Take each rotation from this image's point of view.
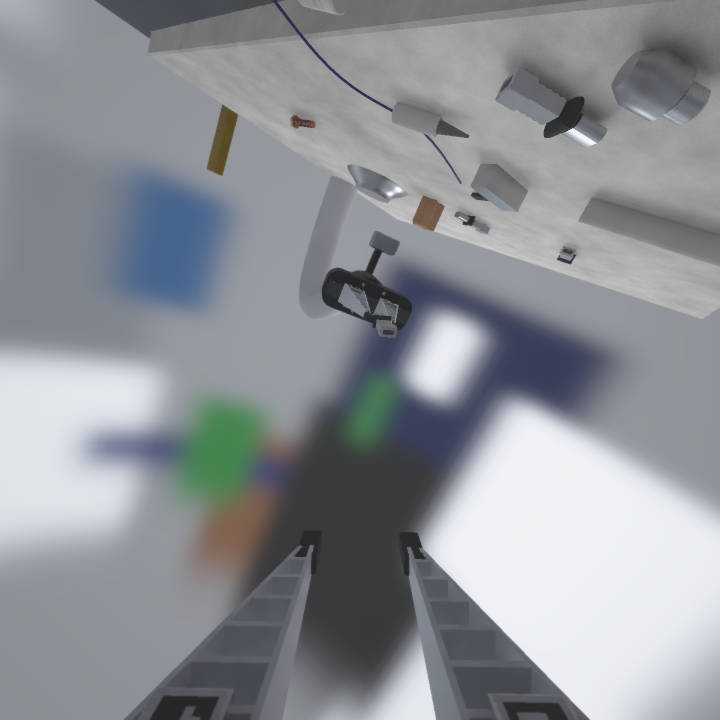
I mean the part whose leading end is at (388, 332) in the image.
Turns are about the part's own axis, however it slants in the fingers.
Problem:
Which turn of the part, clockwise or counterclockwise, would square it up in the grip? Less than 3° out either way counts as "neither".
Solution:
clockwise
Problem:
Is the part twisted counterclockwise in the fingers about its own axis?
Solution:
yes
